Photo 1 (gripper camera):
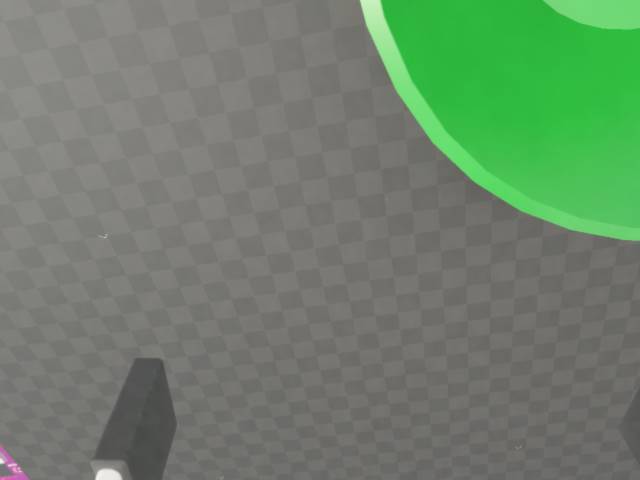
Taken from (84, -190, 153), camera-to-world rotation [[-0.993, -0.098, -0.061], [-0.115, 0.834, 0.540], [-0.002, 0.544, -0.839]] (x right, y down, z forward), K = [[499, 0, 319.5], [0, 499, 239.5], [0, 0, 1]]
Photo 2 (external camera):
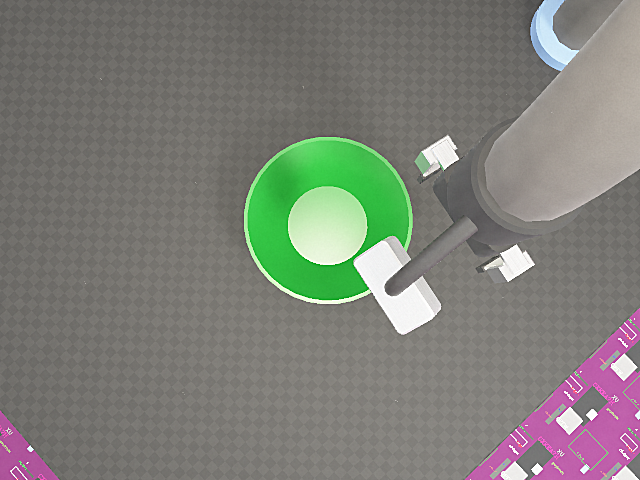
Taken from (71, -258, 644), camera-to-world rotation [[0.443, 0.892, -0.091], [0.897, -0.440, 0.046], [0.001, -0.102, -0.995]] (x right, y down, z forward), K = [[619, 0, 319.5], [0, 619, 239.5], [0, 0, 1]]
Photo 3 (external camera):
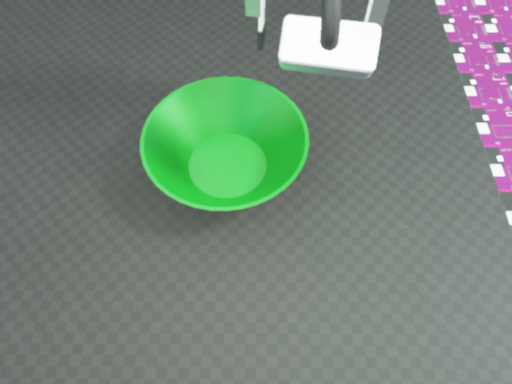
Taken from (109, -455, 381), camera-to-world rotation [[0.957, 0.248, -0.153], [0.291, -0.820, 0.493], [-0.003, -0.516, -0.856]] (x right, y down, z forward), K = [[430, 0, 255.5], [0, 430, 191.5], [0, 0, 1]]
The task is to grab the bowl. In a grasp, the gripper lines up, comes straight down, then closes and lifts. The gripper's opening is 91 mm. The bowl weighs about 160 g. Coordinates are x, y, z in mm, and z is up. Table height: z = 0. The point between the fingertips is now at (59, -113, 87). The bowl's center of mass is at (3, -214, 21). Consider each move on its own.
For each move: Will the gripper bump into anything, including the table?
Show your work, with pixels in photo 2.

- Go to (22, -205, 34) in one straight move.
Path of the gripper's tip: (456, 220) to (344, 234)
Height above the table: 87 mm to 34 mm
After 83 mm, a finger hits the bowl at (389, 276).
Answer: Yes

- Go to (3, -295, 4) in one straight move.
Path of the gripper's tip: (456, 220) to (258, 260)
Height above the table: 87 mm to 4 mm
After 91 mm, a finger hits the bowl at (380, 284).
Answer: Yes

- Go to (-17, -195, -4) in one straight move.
Path of the gripper's tip: (456, 220) to (335, 201)
Height above the table: 87 mm to -4 mm
After 63 mm, a finger hits the bowl at (379, 163).
Answer: Yes
